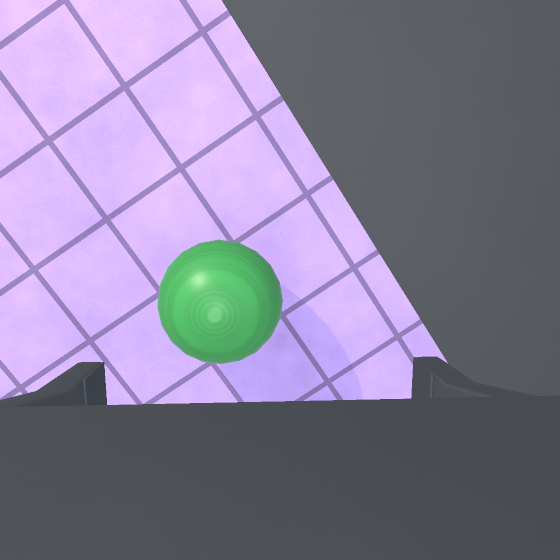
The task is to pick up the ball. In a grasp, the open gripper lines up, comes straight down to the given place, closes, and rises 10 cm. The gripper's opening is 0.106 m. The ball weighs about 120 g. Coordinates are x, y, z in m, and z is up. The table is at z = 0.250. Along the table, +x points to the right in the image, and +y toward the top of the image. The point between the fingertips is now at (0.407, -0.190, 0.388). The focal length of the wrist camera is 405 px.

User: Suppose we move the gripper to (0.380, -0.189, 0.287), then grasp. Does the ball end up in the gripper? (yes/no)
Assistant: yes
